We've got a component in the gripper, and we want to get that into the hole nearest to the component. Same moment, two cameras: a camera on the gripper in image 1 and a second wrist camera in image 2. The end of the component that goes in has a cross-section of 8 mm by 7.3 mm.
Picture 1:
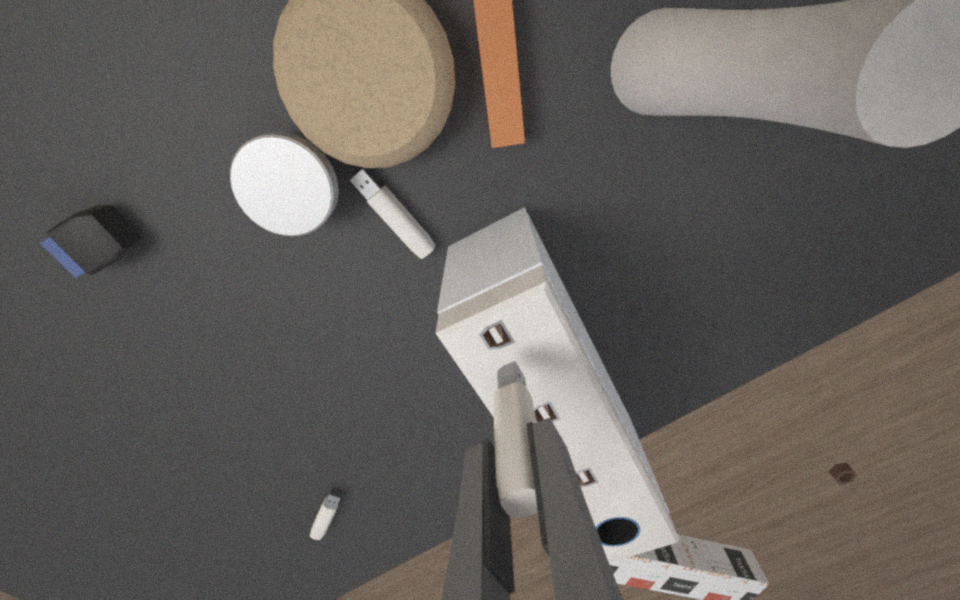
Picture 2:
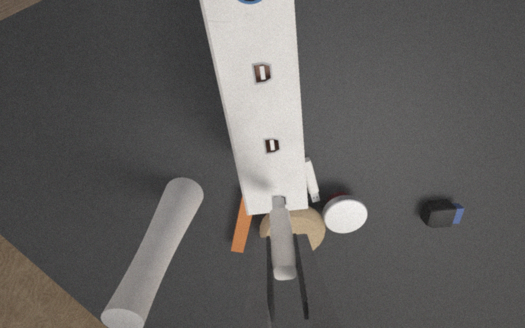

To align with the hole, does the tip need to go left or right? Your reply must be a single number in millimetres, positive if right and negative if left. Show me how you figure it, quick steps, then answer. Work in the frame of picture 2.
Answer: Tip at [278, 201], hole at [279, 201]
Gap along the axis ≈ 11.3 mm
Pushed straight in, it lands at [277, 191]
Its miss has a component of 1.4 px left
Scale that way ≈ 1.53 px/mm
Offset = 1.4 / 1.53 = 0.9 mm
Answer: 0.9

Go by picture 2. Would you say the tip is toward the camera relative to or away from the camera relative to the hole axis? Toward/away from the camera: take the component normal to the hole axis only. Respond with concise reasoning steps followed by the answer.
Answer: Picture 2: tip at [278, 201], hole at [279, 201]
Picture 1: tip at [510, 372], hole at [496, 336]
Let g be the gap along the axis, d the offset away from picture 2's camera, and s the offset to the right in picture 2
s ≈ -0.9 mm
In picture 2 it looks 0.3 mm out along the axis: 0.6 g + 0.8 d = 0.3
In picture 1 it looks 12.2 mm out along the axis: 0.54 g - 0.77 d + 0.32 s = 12.2
Solving: g = 11.4 mm, d = -8.2 mm
Answer: toward
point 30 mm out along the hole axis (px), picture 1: [499, 393]
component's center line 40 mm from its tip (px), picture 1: [519, 470]
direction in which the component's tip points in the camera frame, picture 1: [0.00, -0.47, 0.88]
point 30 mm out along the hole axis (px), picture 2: [283, 234]
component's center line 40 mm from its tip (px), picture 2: [283, 254]
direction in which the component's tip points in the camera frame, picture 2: [0.00, -0.47, 0.88]
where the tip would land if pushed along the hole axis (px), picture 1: [508, 353]
